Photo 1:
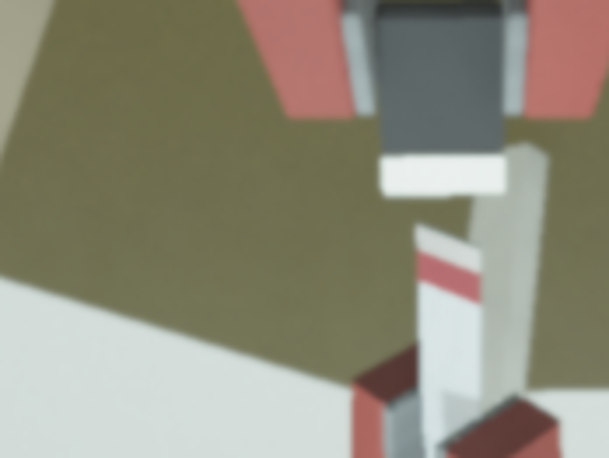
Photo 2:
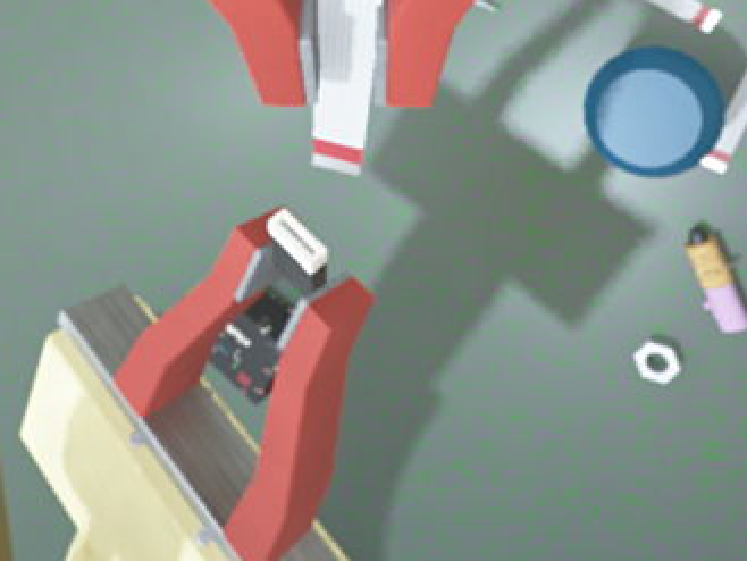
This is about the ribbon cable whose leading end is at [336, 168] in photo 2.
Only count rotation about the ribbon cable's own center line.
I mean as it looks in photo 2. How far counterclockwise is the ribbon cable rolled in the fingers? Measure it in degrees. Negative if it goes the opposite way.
-14

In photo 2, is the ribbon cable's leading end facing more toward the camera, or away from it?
away

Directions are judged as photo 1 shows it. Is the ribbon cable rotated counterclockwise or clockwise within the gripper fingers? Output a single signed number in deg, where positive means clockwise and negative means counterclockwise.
-14

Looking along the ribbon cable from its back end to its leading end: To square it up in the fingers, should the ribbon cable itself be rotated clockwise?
no

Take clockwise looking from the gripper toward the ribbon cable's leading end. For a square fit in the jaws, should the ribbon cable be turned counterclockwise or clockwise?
counterclockwise
